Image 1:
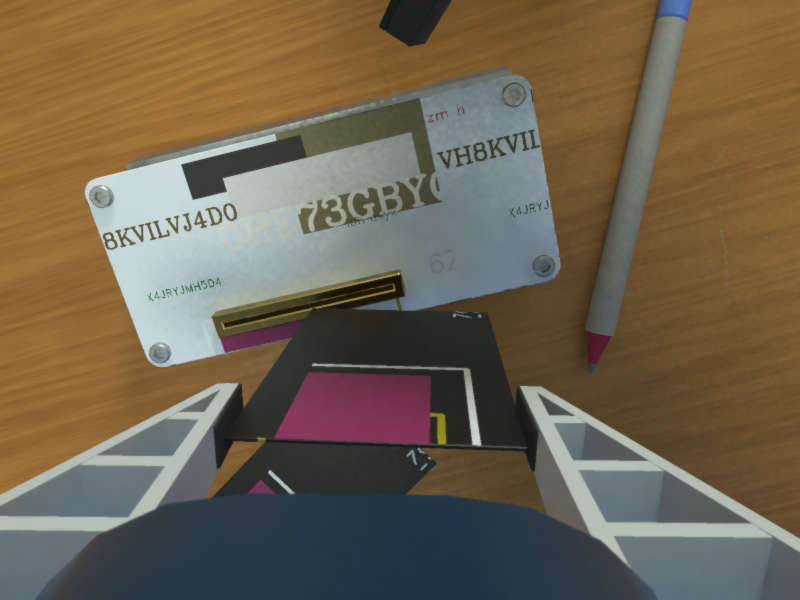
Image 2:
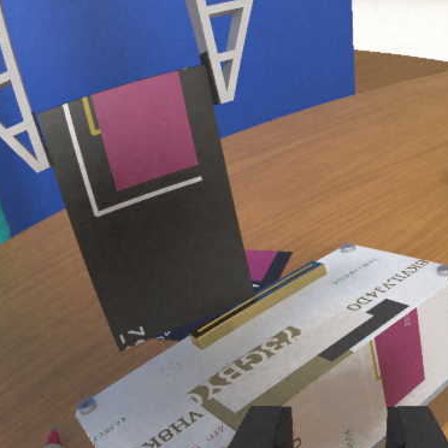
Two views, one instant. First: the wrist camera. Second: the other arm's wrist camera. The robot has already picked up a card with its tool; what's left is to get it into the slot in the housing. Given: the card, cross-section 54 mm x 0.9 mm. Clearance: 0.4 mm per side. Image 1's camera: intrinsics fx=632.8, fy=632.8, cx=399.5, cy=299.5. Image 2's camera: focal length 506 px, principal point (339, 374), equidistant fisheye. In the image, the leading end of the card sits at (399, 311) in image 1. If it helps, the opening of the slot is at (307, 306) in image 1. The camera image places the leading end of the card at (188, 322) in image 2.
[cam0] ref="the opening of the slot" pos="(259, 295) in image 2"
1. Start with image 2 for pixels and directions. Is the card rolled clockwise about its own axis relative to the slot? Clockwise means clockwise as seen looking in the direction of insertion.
Yes

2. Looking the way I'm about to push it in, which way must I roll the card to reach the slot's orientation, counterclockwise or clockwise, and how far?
Counterclockwise, 14°.

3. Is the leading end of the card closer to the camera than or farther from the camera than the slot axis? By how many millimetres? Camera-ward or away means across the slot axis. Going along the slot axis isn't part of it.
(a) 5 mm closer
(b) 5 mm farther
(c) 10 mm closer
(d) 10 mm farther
a

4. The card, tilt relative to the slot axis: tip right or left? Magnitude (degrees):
Left, 3°

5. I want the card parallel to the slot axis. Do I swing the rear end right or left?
Left

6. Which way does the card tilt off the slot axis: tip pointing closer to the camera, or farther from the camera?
Farther

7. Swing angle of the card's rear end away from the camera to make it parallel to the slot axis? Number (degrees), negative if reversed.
2

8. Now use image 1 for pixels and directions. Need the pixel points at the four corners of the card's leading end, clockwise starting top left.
(317, 308), (483, 312), (482, 315), (317, 310)

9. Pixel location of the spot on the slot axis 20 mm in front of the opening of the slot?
(297, 328)

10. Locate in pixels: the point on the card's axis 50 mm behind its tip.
(388, 370)

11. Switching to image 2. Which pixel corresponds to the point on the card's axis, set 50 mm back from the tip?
(148, 191)

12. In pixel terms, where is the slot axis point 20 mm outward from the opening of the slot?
(245, 247)

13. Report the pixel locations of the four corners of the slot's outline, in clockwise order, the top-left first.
(200, 329), (310, 265), (312, 265), (202, 330)

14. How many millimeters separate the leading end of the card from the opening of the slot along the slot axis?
1 mm

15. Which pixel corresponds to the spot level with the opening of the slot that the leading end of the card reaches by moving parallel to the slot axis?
(189, 326)

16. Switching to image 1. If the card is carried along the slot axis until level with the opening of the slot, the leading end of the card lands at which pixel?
(399, 310)
